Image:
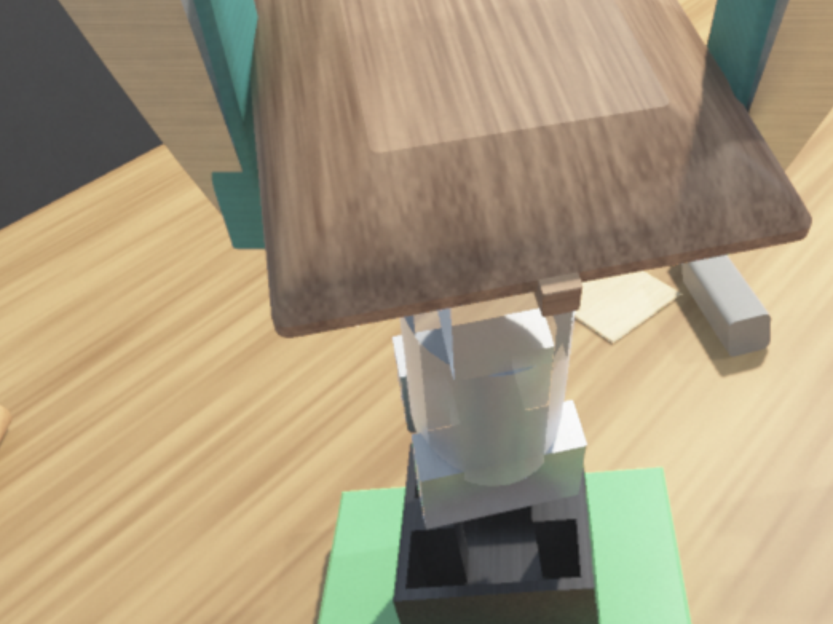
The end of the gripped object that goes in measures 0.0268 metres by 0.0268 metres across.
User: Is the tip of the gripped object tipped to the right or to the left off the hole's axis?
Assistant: Left
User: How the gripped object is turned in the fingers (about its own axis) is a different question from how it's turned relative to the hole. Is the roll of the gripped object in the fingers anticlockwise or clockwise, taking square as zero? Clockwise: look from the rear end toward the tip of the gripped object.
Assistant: Anticlockwise
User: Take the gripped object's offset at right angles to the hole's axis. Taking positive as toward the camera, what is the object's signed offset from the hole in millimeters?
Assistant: -4 mm
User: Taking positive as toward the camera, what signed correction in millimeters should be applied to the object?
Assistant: +4 mm
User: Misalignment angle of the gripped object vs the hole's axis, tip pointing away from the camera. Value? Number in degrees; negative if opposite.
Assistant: 16
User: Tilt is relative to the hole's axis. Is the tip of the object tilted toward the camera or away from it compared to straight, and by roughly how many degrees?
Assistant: Away from the camera, 16°
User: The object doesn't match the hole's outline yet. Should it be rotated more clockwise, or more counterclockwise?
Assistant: It should be rotated more clockwise.
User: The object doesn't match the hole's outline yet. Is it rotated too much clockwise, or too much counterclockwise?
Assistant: It's rotated too much counterclockwise.
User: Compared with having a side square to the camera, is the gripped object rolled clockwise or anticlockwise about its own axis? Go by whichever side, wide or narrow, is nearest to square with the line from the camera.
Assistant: Anticlockwise
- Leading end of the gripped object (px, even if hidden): (485, 444)
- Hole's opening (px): (493, 508)
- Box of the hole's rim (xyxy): [406, 438, 579, 588]
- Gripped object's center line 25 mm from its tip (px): (485, 372)
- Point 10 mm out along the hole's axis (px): (486, 472)
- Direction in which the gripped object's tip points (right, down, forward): [0.00, 0.68, 0.73]
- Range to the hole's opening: 18.0 cm
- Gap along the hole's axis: 13 mm
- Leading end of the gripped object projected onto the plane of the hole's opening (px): (494, 490)
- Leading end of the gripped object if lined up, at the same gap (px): (483, 461)
